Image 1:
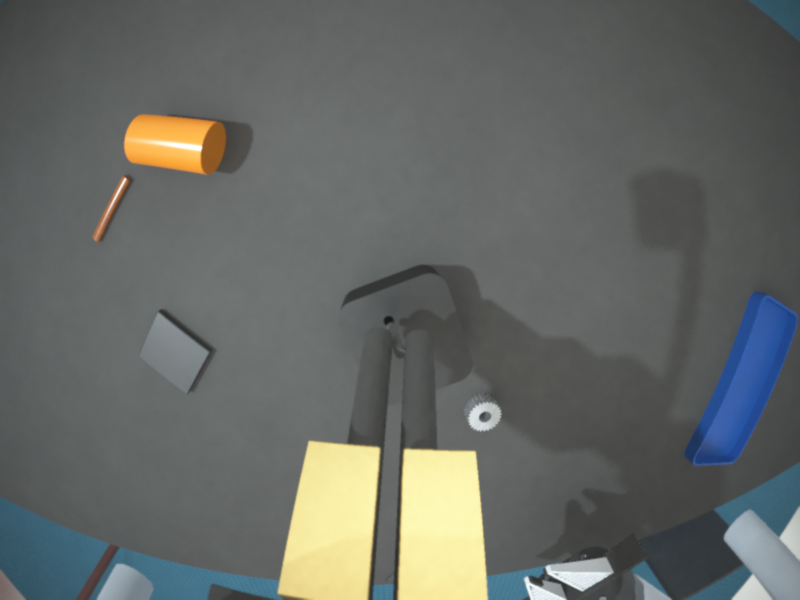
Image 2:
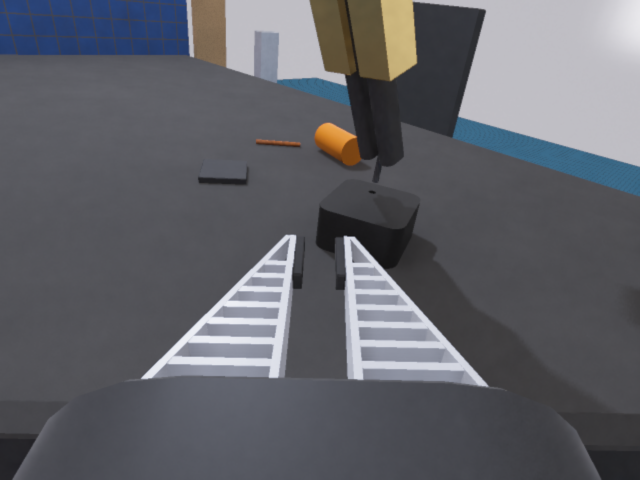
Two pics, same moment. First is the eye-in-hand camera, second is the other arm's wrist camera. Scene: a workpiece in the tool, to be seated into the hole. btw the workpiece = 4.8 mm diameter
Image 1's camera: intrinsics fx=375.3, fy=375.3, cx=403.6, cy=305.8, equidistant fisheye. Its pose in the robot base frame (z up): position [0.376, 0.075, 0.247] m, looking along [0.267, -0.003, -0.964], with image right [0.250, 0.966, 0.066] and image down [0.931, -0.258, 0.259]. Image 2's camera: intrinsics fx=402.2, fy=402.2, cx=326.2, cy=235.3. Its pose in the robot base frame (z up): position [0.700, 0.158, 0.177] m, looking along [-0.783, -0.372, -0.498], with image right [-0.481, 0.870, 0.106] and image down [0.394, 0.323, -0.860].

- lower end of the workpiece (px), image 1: (391, 326)
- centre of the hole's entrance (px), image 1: (388, 321)
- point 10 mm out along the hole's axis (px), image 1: (389, 327)
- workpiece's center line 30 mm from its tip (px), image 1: (400, 352)
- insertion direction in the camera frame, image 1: [-0.07, -0.26, 0.96]
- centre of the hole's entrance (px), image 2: (372, 192)
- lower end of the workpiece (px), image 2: (375, 181)
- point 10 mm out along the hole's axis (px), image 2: (374, 179)
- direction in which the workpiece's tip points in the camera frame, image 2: [-0.13, 0.80, 0.59]
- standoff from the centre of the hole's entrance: 9.1 mm
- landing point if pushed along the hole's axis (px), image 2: (373, 192)
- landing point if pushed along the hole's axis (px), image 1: (390, 321)
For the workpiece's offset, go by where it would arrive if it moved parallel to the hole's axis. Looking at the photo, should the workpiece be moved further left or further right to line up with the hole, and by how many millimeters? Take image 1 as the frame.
Further left, 1.0 mm
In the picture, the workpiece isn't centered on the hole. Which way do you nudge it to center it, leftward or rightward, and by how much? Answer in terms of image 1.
Leftward, 1.0 mm
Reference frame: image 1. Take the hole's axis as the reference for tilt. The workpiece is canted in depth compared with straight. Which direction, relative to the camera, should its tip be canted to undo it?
Away from the camera
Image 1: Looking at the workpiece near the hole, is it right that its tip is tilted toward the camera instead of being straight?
Yes
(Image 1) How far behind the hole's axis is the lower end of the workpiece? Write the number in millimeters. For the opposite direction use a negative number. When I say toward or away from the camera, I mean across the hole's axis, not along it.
0.4
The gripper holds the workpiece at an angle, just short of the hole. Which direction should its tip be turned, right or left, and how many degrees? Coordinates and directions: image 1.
Right, 5 degrees
